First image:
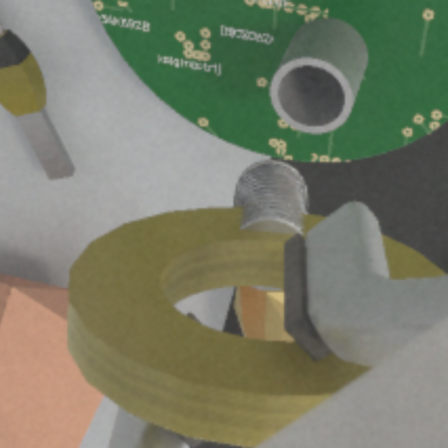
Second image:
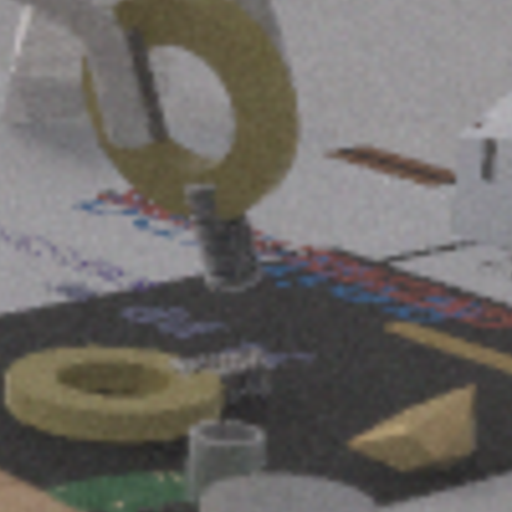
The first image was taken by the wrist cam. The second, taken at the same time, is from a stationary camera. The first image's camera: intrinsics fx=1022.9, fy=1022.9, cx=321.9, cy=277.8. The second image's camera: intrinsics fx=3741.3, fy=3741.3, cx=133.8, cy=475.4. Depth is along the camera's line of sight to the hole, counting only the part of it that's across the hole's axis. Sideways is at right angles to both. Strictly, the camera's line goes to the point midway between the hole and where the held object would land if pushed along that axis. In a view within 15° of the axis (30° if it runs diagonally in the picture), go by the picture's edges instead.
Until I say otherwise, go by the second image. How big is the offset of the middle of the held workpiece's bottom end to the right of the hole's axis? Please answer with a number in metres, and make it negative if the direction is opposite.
-0.0002
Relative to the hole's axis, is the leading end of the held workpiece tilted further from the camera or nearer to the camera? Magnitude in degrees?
Further, 4°
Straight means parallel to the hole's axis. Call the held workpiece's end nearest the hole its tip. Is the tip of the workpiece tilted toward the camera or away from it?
away
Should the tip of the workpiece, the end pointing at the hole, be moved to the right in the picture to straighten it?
No
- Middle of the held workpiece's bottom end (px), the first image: (271, 193)
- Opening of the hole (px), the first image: (311, 96)
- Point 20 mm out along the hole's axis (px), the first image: (282, 164)
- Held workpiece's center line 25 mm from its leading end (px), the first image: (269, 276)
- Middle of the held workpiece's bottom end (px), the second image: (236, 281)
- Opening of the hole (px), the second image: (227, 433)
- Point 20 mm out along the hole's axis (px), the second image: (234, 323)
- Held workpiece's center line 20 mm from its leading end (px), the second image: (208, 174)
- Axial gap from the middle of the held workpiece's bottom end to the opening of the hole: 0.0275 m
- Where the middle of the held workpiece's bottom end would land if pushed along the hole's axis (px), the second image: (226, 433)
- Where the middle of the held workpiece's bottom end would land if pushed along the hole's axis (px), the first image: (311, 95)
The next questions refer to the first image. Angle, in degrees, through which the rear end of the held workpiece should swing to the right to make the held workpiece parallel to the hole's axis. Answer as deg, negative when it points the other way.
-8
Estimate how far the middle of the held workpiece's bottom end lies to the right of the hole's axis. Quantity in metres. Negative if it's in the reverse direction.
0.0000
